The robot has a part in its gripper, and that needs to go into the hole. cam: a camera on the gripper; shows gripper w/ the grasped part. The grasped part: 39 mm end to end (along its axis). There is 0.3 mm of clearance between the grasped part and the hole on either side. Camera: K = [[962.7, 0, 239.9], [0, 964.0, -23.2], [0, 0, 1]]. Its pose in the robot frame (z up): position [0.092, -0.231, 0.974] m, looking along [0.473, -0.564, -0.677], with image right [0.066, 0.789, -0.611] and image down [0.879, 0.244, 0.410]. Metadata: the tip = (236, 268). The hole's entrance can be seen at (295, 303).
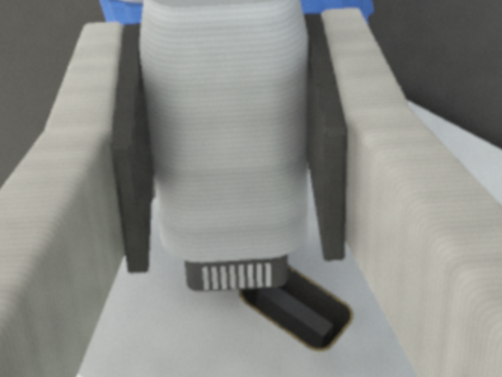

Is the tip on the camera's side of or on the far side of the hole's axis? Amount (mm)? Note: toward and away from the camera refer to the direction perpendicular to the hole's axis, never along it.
far side, 1 mm
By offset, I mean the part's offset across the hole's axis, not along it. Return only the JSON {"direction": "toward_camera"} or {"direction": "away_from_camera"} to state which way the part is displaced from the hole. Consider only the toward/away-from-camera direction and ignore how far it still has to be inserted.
{"direction": "away_from_camera"}
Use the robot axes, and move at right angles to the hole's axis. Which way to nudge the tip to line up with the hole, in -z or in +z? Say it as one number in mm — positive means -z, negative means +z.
+2
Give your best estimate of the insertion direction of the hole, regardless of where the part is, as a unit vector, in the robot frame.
[0.98, -0.18, 0.00]
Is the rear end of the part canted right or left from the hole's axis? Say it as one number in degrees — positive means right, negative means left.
-7
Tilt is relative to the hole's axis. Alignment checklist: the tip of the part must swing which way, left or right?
left
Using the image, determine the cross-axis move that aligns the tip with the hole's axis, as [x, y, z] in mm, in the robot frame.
[1.2, 6.9, -2.5]
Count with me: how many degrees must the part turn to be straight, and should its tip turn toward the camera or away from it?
4 degrees, away from the camera.
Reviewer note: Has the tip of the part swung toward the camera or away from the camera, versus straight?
The tip has swung 4° toward the camera.
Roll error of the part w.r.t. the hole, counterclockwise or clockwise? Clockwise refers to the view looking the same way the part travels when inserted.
counterclockwise
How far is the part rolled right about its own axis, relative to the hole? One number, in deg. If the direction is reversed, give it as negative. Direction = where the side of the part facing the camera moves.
+40
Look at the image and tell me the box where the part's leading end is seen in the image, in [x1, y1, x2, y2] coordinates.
[186, 244, 287, 293]
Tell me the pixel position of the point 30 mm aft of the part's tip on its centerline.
(224, 52)
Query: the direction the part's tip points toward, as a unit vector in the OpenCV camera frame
[0.04, 0.87, 0.50]
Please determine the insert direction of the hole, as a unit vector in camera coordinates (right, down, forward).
[-0.08, 0.82, 0.57]
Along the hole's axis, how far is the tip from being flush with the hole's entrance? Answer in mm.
3 mm
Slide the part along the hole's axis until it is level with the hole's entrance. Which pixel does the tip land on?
(234, 283)
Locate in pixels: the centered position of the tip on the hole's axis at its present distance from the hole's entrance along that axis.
(298, 287)
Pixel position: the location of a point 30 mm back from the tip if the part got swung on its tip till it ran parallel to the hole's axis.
(258, 68)
